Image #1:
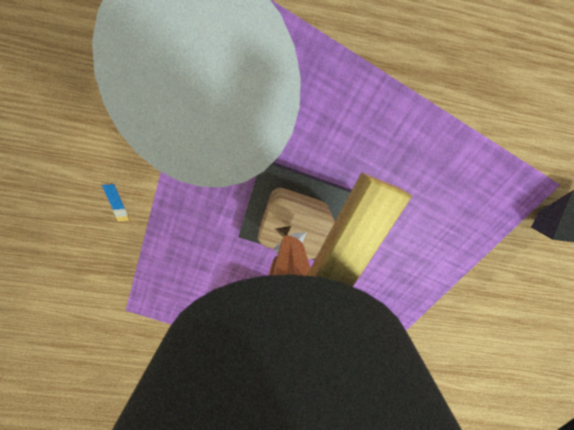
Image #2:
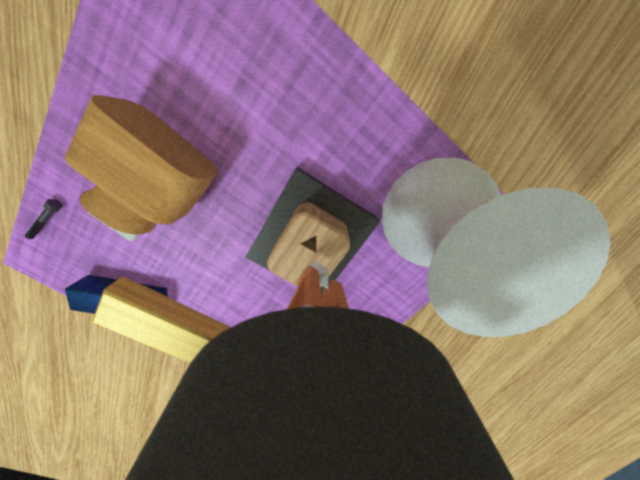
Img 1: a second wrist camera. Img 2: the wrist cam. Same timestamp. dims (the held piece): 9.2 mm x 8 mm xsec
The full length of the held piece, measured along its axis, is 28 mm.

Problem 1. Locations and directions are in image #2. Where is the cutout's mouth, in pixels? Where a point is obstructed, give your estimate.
(310, 244)
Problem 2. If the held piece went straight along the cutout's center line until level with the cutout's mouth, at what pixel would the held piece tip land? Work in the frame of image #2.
(311, 260)
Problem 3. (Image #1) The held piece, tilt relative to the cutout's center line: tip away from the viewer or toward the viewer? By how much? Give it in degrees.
Unclear from this view: somewhere between 12° toward and 17° away. A closer look or another angle would help.
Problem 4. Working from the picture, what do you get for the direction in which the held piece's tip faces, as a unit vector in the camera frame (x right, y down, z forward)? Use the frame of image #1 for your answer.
[0.38, -0.21, 0.90]
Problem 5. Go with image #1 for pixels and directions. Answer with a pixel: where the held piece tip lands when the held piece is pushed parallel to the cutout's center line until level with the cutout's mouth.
(299, 228)
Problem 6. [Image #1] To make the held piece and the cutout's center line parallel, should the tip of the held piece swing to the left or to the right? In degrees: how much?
Unclear from this view: probably between 46° left and 14° left. A closer look or another angle would help.
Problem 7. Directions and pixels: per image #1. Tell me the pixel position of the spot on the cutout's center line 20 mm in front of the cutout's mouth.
(283, 248)
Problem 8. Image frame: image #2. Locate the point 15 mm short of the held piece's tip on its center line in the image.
(316, 274)
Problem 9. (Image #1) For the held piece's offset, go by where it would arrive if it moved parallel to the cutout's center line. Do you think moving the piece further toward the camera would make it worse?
Yes
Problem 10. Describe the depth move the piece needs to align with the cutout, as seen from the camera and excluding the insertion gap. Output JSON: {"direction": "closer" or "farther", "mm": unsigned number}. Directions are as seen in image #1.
{"direction": "farther", "mm": 2}
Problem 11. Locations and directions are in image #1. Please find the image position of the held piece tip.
(300, 236)
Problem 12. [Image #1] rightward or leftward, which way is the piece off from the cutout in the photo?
rightward
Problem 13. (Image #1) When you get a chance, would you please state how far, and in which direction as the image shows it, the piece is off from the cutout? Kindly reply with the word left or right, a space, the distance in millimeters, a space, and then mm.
right 10 mm
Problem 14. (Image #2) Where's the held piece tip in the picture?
(310, 269)
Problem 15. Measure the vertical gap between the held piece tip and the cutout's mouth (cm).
1.0
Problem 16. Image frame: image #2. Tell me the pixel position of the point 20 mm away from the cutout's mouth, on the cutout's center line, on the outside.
(308, 261)
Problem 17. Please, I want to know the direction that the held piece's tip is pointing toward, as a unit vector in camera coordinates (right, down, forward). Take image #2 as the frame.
[-0.24, -0.05, 0.97]
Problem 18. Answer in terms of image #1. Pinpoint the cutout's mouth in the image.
(283, 231)
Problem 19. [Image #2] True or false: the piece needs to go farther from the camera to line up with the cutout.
False
